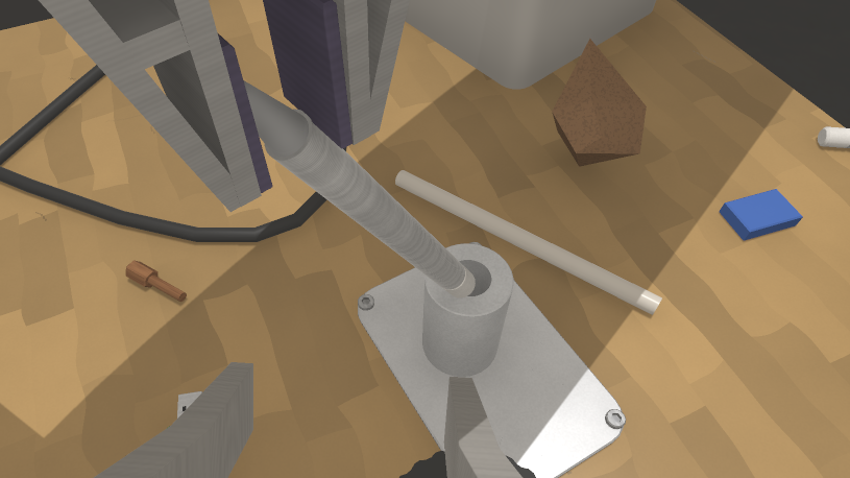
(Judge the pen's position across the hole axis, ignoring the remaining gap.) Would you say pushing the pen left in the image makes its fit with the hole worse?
Yes

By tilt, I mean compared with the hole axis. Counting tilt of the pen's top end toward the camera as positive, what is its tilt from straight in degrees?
22°

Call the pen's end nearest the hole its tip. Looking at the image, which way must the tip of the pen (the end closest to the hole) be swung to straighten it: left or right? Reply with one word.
left

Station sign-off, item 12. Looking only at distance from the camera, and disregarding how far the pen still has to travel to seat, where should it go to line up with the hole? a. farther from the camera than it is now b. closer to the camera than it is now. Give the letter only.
a
